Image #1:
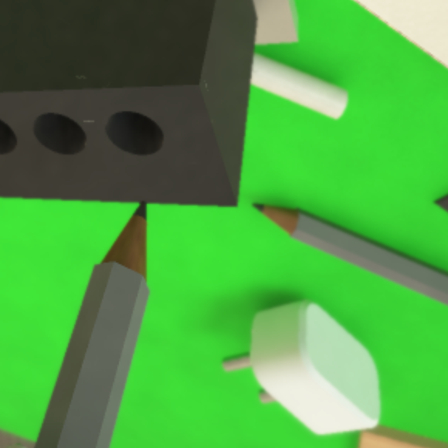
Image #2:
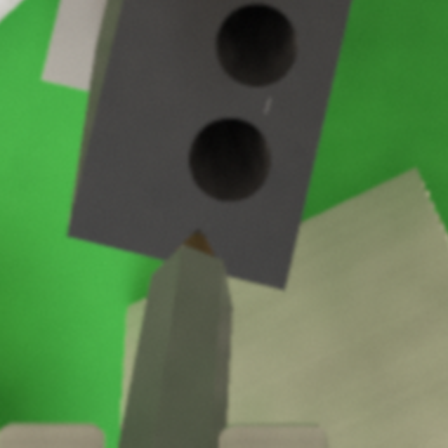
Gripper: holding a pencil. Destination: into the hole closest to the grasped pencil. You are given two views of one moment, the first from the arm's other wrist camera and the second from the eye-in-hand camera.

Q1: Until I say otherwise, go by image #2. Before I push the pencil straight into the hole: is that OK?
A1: No. Swing the pencil's back end 4° to the right and 8° away from the viewer, pivoting on its leading end. Shift the pencil 4.5 mm to the right and 1.9 mm toward the viewer. Then guide it straight in.
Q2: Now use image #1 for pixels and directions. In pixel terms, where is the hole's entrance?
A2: (134, 133)
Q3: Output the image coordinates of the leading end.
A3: (144, 202)
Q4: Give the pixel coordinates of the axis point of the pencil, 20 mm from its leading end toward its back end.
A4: (107, 326)
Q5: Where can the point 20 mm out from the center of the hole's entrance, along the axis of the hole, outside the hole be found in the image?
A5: (107, 229)
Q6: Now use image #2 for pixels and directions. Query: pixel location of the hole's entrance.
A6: (229, 159)
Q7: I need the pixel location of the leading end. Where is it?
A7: (198, 233)
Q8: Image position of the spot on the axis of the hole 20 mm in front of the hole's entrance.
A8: (240, 258)
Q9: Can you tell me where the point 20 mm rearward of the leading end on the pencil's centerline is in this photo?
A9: (187, 329)
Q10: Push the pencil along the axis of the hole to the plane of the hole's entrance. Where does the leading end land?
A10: (196, 177)
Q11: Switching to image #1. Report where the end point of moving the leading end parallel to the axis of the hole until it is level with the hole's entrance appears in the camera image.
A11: (157, 148)
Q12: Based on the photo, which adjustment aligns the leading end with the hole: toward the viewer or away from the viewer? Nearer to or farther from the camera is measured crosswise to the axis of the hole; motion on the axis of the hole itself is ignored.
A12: toward
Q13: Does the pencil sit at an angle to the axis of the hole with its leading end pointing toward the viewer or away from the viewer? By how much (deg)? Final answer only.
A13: 9° toward
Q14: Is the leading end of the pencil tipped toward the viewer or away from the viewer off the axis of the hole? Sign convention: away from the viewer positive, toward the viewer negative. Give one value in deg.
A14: -9
